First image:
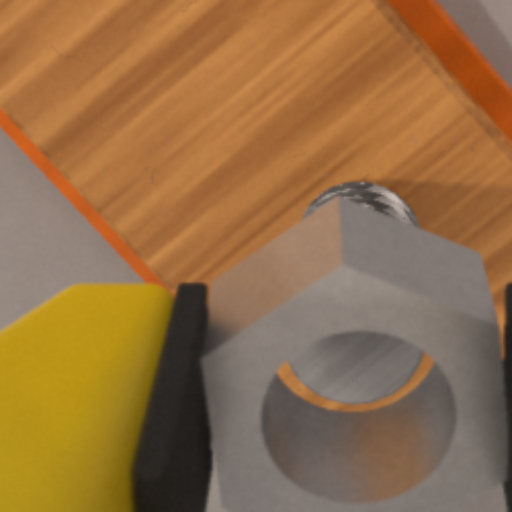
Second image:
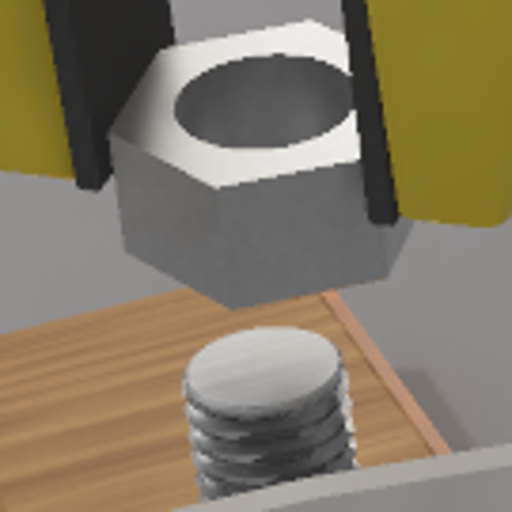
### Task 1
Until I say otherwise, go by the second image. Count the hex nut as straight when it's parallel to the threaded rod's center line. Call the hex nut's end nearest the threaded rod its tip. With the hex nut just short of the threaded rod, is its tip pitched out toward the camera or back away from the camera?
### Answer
Back away from the camera
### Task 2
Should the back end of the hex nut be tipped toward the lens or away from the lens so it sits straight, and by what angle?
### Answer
Away from the lens, 5.1°
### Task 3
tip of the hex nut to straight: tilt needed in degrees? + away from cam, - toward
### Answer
-5.1°
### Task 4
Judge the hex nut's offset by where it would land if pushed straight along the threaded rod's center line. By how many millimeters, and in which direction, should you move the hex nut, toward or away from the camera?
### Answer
4.3 mm toward the camera
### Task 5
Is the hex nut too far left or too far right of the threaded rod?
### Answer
right
